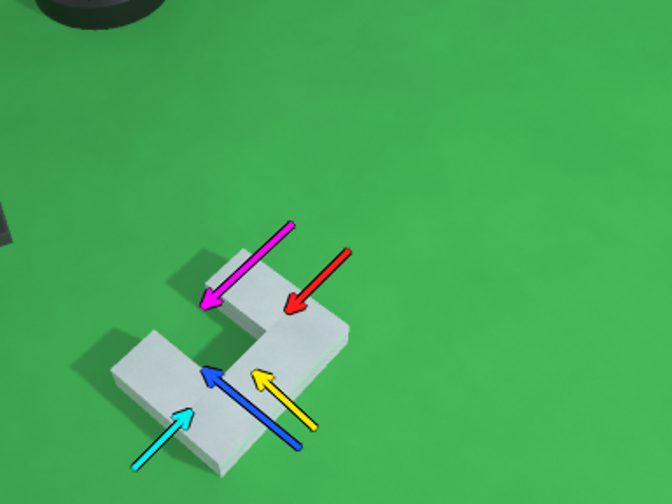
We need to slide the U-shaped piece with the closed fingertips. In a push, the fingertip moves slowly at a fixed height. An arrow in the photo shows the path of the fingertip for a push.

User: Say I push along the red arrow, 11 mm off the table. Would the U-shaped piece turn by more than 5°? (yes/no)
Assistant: no
